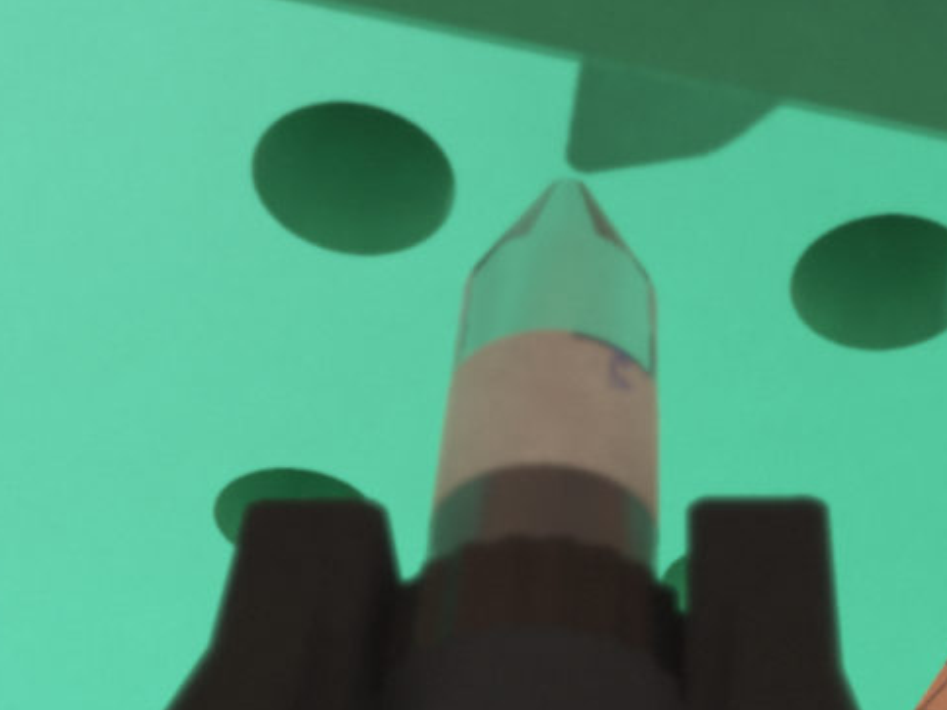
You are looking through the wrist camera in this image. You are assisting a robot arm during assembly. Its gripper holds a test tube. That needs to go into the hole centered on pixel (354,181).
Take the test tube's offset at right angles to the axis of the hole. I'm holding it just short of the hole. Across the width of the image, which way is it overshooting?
To the right.

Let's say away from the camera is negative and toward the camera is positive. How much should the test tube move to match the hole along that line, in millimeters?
-4.1 mm

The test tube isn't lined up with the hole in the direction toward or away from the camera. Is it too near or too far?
Too near

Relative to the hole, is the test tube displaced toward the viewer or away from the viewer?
Toward the viewer

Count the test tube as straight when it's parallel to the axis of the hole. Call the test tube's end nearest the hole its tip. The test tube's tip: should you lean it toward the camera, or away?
toward
